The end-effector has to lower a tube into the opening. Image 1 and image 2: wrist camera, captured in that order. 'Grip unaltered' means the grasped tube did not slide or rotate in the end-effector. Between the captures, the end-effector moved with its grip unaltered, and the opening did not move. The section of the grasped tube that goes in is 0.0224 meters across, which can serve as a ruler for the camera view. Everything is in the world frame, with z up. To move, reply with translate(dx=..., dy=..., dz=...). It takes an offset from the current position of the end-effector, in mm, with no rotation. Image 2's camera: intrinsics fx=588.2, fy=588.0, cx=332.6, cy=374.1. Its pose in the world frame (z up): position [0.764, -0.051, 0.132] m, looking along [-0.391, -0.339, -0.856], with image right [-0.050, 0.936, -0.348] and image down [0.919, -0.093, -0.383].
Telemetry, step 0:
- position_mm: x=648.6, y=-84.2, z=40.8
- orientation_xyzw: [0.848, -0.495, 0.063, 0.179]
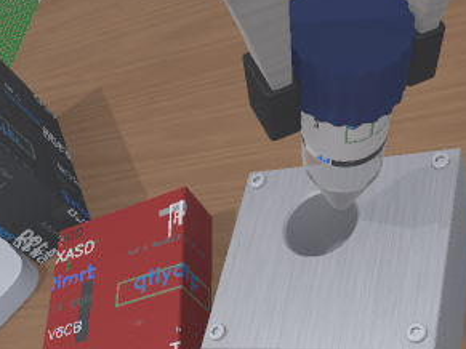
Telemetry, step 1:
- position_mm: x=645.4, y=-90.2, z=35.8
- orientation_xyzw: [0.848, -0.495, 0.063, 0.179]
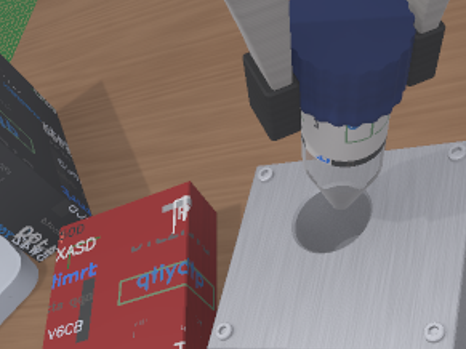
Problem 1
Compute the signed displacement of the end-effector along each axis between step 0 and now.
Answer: x=-3.2, y=-6.0, z=-5.0

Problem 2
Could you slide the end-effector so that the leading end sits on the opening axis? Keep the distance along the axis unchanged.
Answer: translate(dx=2.5, dy=-4.0, dz=0.0)
